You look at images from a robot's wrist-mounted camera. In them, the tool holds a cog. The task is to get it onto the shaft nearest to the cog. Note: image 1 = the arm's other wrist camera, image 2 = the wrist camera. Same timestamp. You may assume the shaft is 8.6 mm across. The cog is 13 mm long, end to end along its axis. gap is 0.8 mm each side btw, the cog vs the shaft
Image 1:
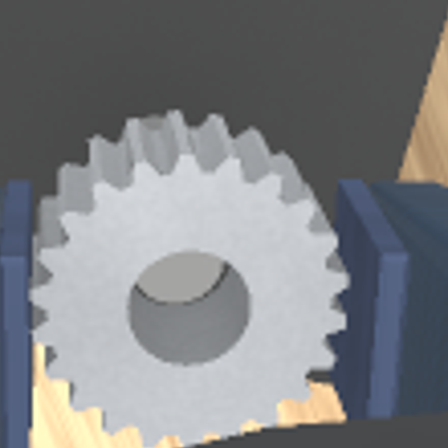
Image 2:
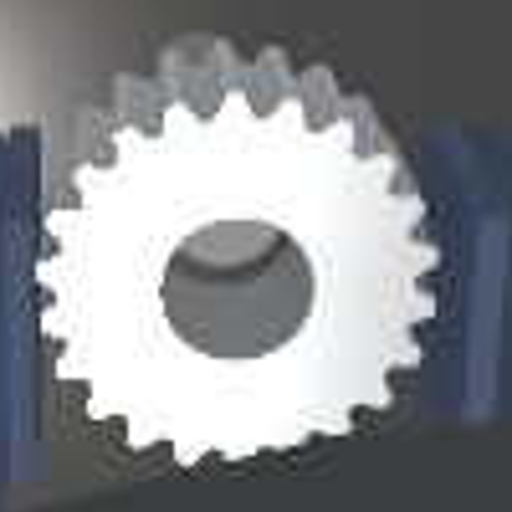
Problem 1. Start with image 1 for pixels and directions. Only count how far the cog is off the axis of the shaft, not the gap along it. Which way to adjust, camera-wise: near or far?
Far.
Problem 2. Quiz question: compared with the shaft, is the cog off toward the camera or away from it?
Toward it
